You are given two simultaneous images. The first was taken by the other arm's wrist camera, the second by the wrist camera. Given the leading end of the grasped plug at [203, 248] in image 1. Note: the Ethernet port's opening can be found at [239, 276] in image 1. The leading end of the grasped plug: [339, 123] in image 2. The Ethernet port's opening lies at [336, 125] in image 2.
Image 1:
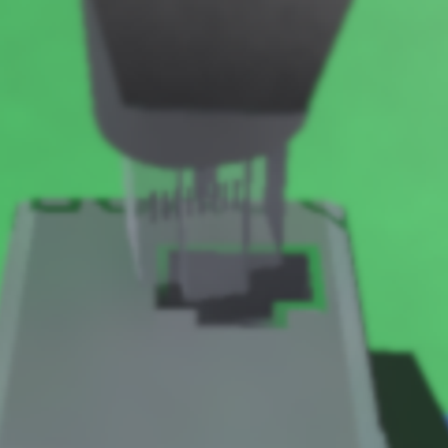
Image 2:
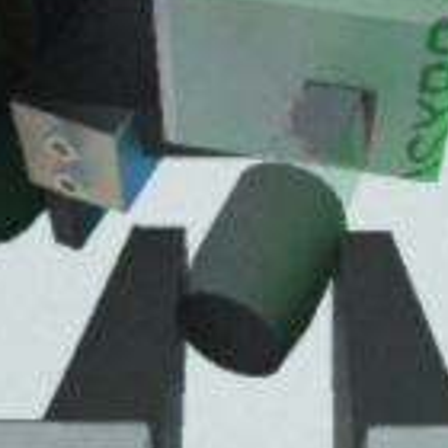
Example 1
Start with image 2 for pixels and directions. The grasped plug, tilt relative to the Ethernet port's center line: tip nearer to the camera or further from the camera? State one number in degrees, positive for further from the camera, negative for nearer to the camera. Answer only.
1
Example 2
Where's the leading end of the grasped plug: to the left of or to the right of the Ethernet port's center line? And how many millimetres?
0 mm
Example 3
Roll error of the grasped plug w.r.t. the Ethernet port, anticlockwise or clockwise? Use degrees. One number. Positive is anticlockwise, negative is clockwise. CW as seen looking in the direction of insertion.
11
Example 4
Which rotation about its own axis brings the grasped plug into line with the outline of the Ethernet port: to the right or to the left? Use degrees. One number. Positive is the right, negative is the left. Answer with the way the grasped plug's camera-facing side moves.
11
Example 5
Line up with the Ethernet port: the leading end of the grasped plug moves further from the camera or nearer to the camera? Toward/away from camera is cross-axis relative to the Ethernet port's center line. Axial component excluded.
further
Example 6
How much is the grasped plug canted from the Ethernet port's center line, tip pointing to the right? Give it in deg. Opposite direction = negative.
12
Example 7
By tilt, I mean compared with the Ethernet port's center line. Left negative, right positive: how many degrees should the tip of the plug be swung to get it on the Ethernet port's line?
-12°
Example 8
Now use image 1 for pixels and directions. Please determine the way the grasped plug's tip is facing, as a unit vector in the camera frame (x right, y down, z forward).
[0.02, 0.59, 0.81]
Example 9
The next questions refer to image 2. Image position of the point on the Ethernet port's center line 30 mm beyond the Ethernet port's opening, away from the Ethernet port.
[295, 326]
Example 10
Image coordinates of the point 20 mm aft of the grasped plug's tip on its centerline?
[277, 242]
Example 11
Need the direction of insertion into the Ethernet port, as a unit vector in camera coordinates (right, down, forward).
[0.17, -0.79, 0.59]
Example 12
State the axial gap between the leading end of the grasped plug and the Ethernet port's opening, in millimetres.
3
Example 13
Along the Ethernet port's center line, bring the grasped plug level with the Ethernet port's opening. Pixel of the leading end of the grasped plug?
[342, 108]
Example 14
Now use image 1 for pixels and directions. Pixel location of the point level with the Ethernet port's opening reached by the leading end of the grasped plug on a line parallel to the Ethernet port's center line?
[202, 272]
